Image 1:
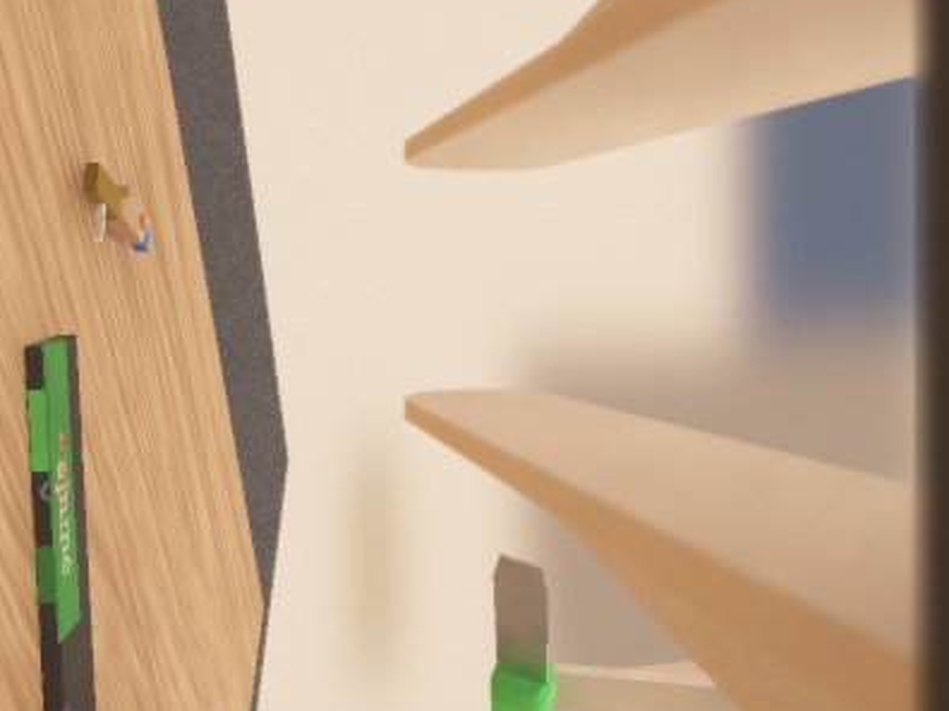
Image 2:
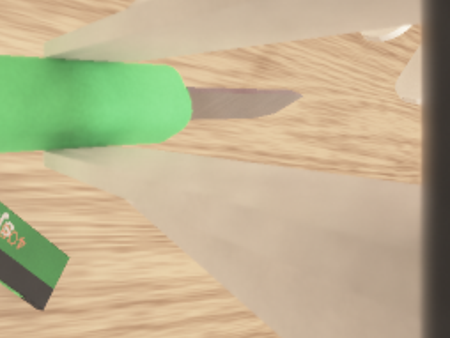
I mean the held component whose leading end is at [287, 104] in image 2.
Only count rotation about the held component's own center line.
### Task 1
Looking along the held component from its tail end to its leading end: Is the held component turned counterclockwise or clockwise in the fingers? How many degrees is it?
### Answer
counterclockwise, 28 degrees
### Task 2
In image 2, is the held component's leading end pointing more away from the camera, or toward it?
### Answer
away
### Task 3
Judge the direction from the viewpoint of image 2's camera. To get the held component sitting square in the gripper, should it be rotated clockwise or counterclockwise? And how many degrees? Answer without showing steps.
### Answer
clockwise, 28 degrees
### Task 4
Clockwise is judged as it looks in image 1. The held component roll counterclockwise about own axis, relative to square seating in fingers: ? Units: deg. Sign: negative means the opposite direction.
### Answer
-28
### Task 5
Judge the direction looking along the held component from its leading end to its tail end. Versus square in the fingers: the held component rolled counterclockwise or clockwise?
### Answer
clockwise
